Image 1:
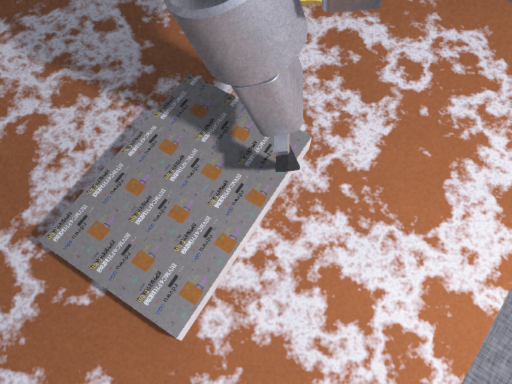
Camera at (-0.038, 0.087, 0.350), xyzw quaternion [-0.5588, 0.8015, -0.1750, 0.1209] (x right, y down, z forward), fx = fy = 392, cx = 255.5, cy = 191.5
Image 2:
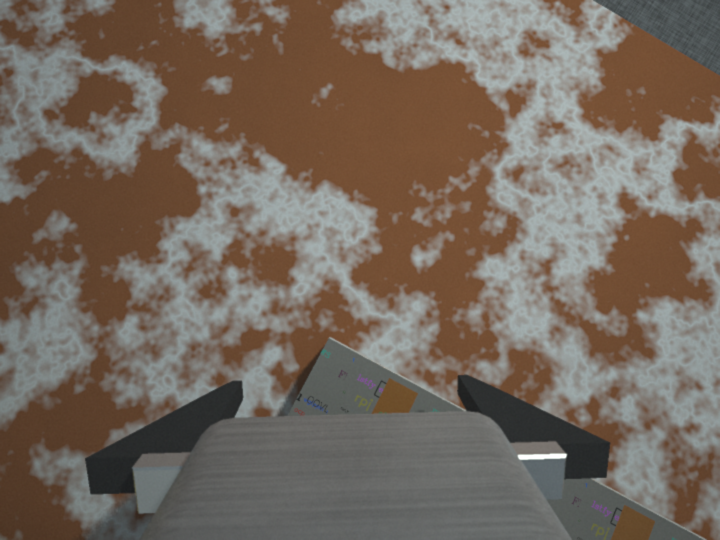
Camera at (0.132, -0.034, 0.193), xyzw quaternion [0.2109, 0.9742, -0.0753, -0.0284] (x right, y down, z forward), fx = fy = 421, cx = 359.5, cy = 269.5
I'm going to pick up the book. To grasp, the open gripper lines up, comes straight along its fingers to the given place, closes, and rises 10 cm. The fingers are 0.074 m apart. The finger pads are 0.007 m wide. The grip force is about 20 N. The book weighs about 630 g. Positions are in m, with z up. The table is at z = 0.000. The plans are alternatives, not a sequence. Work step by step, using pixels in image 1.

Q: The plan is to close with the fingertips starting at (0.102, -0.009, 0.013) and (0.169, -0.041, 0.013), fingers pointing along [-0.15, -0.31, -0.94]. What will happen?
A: Open fingertips: (299, 182) and (302, 118)
Their height above the table: 0.013 m
Way in: clear.
The fingers overlap it by 0.013 m from their tips.
They meet a corner or a slope.
That's too steep for friction to hold.
Answer: It slips out as the fingers close.

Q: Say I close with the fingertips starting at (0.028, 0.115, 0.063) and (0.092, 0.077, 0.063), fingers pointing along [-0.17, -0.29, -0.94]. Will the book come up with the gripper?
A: Open fingertips: (187, 291) and (210, 199)
Their height above the table: 0.063 m
Way in: clear.
Between the pads: nothing. They close 0.040 m short of it.
Answer: No
